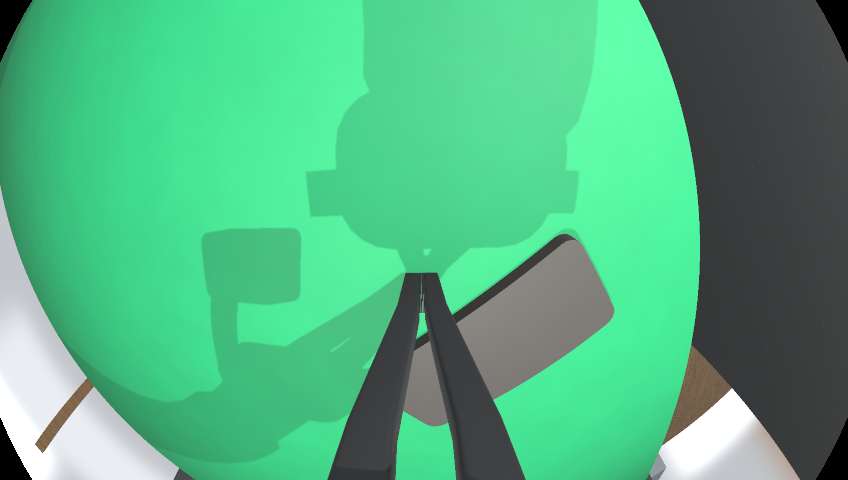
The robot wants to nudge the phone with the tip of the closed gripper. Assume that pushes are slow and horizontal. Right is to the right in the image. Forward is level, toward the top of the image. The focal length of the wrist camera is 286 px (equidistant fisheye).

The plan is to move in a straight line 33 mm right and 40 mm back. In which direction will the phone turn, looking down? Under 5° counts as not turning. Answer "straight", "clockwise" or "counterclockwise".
straight

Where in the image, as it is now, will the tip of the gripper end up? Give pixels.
(482, 343)

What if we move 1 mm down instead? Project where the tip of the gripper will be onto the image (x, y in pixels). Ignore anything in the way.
(421, 280)

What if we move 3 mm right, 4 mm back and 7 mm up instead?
(428, 296)
